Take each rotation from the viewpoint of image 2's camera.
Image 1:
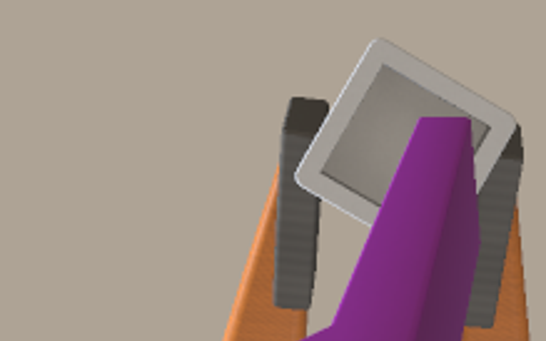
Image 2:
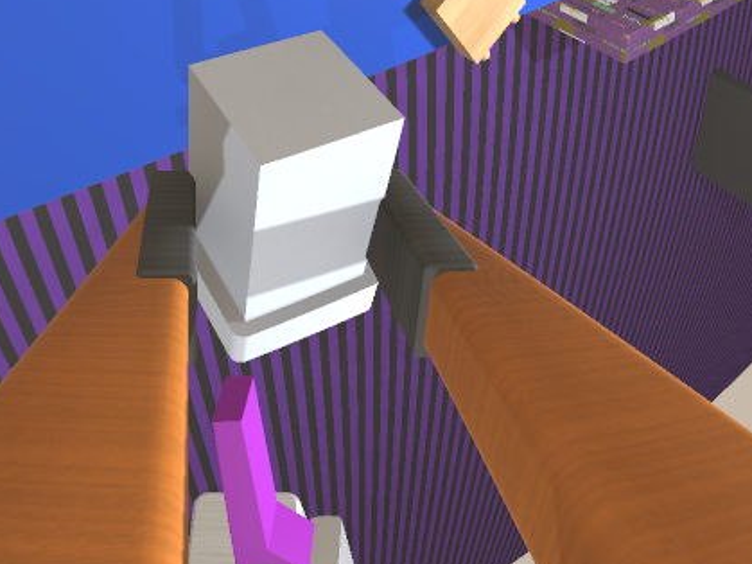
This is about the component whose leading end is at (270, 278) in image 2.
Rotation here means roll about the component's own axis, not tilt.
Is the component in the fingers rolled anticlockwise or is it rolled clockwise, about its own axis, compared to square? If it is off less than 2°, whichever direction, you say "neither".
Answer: Anticlockwise

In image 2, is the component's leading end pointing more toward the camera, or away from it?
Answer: Away

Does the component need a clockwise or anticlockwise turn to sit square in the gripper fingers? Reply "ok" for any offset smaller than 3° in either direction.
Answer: Clockwise
